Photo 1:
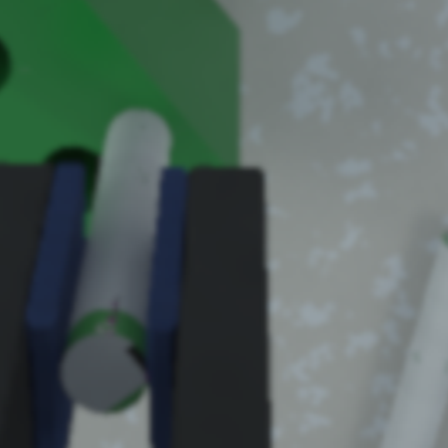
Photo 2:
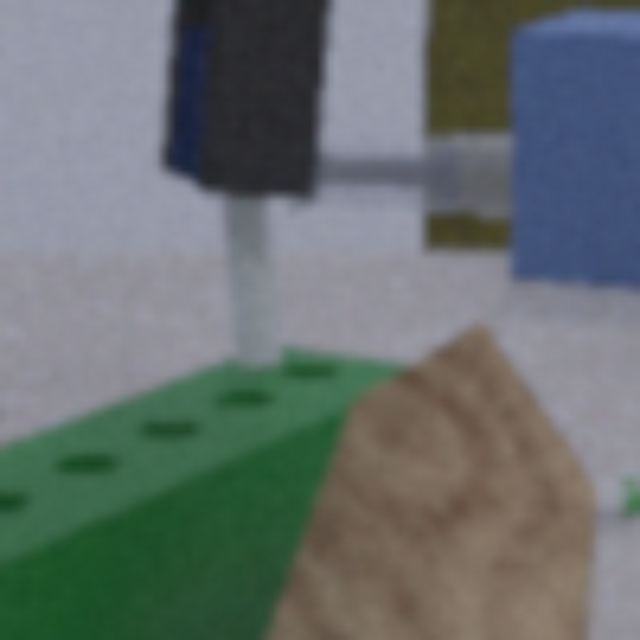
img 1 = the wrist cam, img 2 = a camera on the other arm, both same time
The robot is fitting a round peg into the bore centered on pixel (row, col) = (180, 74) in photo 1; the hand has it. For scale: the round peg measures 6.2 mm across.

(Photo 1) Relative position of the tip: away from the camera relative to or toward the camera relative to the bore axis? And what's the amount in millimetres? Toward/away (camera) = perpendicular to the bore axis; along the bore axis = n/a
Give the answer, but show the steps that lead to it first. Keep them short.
Photo 1: tip at (138, 139), bore at (74, 180)
Photo 2: tip at (260, 360), bore at (310, 371)
Let g be the gap along the axis, d the offset away from photo 1's camera, and s the offset to the right in photo 1
s ≈ 5.5 mm
In photo 1 it looks -5.2 mm out along the axis: 0.48 g + 0.88 d - 0.03 s = -5.2
In photo 2 it looks 1.6 mm out along the axis: 0.97 g + 0.04 d + 0.25 s = 1.6
Solving: g = 0.5 mm, d = -6.0 mm
Final answer: 6.0 mm toward
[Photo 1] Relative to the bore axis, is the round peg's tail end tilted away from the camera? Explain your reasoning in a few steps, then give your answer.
If it were straight, the round peg would be seen about 27° from end-on
It's seen about 22° from end-on
Its tail end leans 27 - 22 = 5° toward the camera, so its tip points away from the camera
Final answer: No
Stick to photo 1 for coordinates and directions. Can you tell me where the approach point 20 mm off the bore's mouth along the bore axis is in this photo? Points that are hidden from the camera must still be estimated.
(50, 290)
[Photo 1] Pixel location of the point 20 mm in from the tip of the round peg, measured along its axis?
(126, 227)
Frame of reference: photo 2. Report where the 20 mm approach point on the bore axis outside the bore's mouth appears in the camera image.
(309, 223)
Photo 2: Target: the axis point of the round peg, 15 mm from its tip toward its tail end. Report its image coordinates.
(249, 251)
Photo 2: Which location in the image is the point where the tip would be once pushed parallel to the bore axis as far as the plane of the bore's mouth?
(260, 363)
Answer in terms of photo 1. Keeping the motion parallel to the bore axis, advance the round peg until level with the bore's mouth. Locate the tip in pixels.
(139, 137)
